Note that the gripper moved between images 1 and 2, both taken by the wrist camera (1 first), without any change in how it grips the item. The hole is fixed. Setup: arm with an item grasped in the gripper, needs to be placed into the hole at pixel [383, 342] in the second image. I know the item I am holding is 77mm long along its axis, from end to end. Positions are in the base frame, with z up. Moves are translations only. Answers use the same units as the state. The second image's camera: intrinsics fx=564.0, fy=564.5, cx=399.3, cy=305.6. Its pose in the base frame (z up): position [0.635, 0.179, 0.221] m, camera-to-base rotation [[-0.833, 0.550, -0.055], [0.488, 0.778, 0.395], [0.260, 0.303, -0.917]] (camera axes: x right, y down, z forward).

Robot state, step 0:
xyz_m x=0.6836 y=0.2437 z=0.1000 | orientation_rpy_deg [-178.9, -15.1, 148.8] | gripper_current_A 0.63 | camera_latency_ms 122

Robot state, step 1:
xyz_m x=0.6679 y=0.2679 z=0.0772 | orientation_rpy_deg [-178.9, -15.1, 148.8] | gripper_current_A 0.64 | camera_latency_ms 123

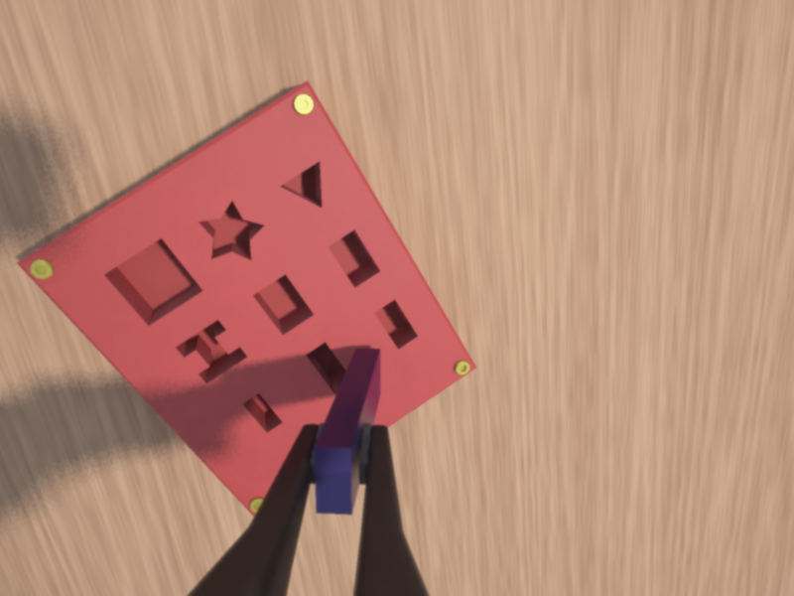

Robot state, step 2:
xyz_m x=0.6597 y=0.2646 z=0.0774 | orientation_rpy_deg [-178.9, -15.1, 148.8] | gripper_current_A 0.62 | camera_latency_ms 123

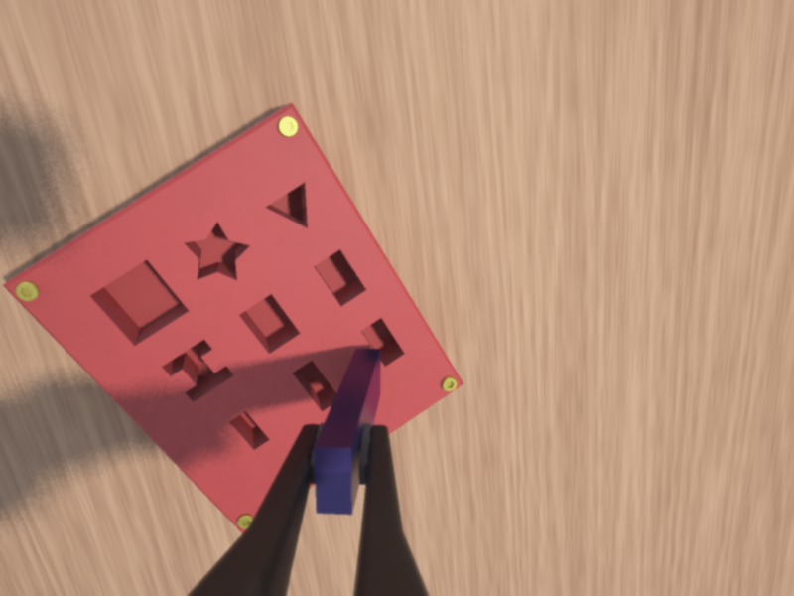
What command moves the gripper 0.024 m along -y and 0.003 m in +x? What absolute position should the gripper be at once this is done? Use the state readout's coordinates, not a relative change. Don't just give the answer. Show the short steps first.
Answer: Now at x=0.6597 y=0.2646 z=0.0774
Move by x=0.0030 y=-0.0240 z=0.0000
x: 0.6597 + 0.0030 = 0.6627
y: 0.2646 - 0.0240 = 0.2406
z: 0.0774 + 0.0000 = 0.0774
Answer: x=0.6627 y=0.2406 z=0.0774
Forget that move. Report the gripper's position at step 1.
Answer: x=0.6679 y=0.2679 z=0.0772
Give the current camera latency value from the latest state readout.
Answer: 123 ms
